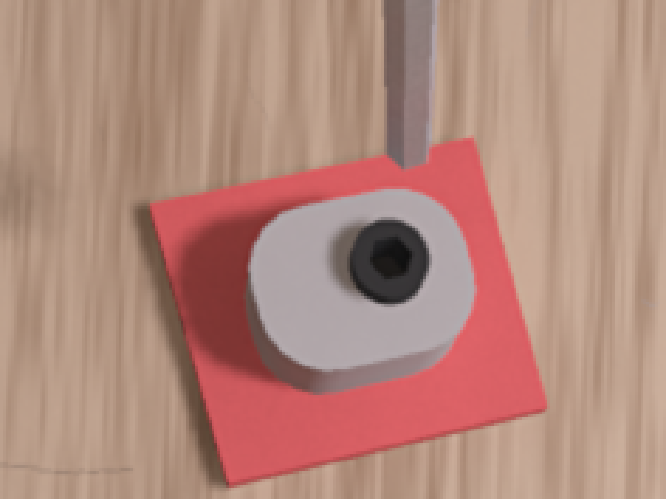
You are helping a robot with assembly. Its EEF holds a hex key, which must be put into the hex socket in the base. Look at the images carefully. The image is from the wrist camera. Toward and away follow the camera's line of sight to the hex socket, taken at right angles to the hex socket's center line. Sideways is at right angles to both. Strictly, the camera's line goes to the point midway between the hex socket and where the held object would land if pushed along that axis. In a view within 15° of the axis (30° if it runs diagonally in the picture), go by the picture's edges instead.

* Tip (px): (408, 148)
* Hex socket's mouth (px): (391, 257)
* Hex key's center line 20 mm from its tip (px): (409, 67)
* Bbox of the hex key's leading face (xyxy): [386, 125, 430, 170]
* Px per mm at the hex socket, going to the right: 7.0
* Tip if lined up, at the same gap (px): (434, 154)
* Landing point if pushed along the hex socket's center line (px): (369, 252)
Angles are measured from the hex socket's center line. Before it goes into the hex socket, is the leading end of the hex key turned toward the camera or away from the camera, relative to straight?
away
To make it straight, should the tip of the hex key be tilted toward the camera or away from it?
The tip should be tilted 6° toward the camera.
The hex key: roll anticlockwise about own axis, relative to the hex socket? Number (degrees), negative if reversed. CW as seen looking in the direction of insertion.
2
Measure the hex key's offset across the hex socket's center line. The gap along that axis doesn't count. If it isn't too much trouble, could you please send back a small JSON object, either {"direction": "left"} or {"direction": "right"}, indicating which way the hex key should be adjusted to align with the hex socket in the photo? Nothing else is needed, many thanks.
{"direction": "right"}
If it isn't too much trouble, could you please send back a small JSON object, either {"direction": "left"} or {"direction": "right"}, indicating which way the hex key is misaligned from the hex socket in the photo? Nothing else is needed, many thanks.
{"direction": "left"}
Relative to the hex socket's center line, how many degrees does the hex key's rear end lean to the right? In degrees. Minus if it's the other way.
-9
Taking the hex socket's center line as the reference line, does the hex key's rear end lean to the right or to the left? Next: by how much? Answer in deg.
9° left
